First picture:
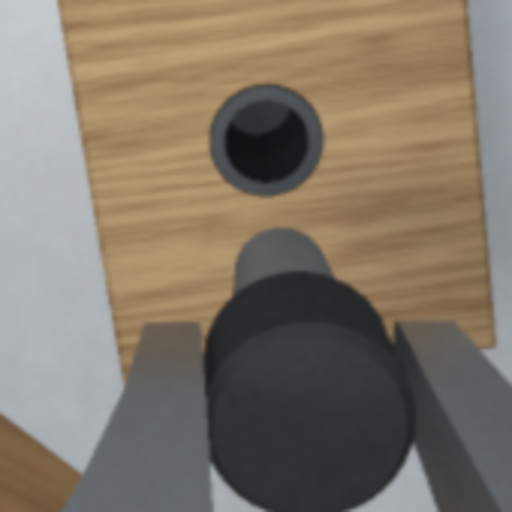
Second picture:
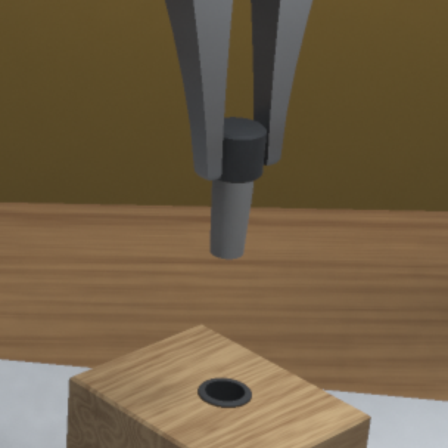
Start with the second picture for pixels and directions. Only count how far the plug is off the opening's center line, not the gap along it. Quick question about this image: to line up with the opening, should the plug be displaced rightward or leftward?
It should be displaced rightward.
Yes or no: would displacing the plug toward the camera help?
Yes
